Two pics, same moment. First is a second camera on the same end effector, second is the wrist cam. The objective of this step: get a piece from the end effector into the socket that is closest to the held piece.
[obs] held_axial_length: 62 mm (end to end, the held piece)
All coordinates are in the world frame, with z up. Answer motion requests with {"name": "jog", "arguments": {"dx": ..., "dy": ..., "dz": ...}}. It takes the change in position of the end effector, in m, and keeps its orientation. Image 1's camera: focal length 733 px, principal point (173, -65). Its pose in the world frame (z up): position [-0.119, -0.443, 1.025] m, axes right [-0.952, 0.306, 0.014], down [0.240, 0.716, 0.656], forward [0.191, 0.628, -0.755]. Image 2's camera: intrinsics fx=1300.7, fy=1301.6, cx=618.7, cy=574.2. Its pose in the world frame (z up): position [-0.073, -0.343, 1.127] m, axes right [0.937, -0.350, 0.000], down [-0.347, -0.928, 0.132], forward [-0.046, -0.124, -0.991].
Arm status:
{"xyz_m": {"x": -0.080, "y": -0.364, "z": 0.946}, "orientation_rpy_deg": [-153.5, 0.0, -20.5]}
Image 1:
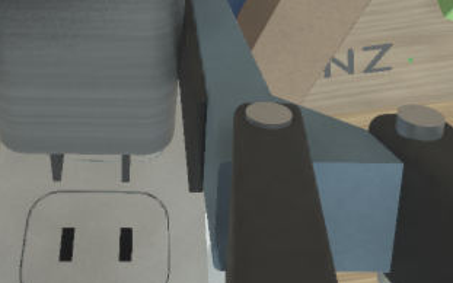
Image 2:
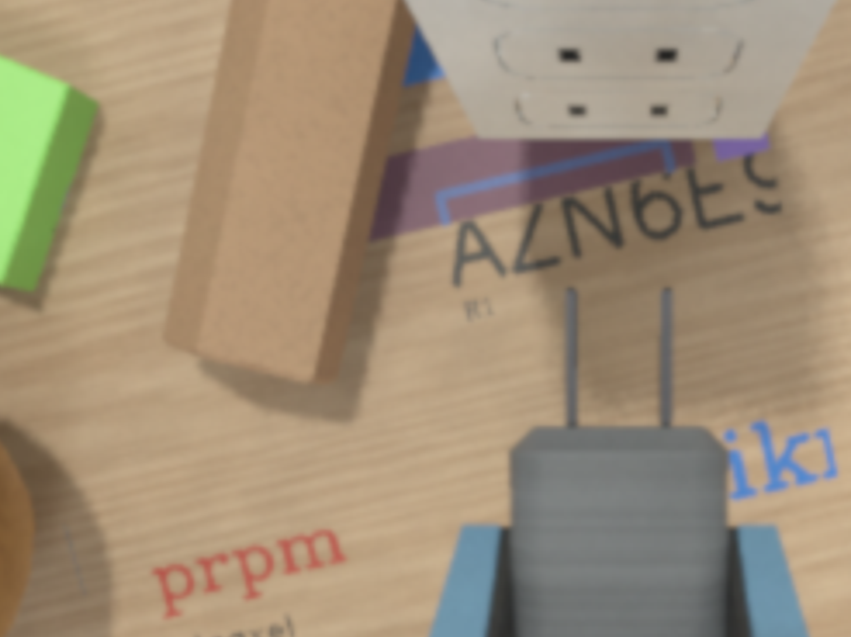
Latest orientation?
[-153.5, 0.0, -20.5]
